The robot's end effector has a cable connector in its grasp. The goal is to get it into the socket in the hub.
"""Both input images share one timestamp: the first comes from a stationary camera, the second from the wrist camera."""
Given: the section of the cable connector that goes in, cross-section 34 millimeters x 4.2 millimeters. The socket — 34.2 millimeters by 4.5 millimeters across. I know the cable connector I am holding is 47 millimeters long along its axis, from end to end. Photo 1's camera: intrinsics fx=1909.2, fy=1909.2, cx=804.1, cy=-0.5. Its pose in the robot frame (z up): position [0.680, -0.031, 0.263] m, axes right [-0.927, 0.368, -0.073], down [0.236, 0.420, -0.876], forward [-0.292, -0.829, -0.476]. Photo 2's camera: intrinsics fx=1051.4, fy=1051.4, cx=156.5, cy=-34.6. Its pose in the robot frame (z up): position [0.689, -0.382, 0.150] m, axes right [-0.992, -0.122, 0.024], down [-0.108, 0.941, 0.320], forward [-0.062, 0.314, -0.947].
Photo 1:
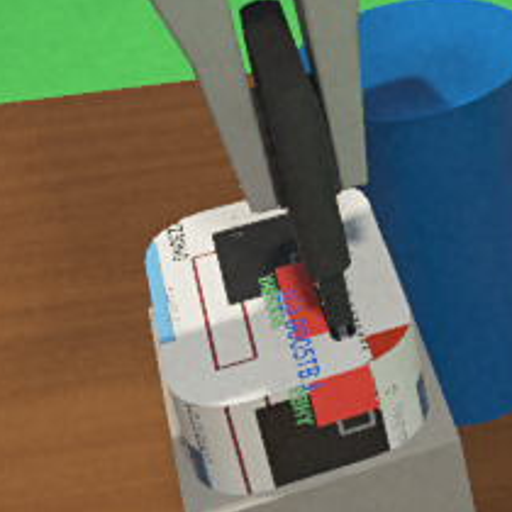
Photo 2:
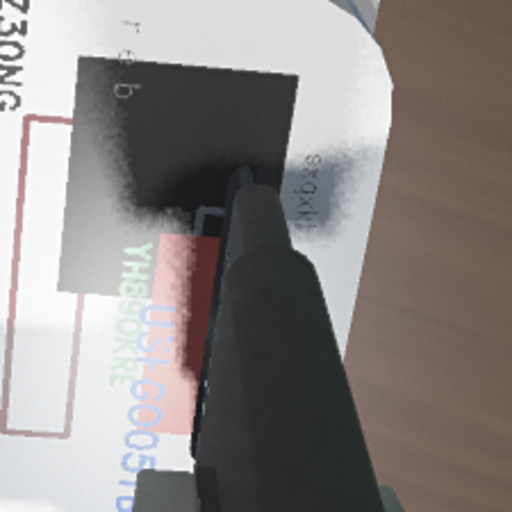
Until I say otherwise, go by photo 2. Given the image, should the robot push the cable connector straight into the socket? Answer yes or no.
Yes. It's lined up and straight, so push it straight in.
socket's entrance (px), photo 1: [327, 284]
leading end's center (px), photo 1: [325, 272]
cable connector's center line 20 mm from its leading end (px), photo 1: [303, 177]
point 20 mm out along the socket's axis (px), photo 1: [305, 190]
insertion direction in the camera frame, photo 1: [0.07, 0.88, 0.48]
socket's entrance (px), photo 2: [231, 323]
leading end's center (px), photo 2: [234, 341]
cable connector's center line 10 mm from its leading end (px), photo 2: [245, 419]
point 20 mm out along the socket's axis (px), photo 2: [254, 487]
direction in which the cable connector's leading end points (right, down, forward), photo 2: [-0.03, -0.33, 0.95]
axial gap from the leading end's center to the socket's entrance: 3 mm
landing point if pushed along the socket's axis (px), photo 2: [231, 323]
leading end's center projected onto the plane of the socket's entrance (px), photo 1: [328, 284]
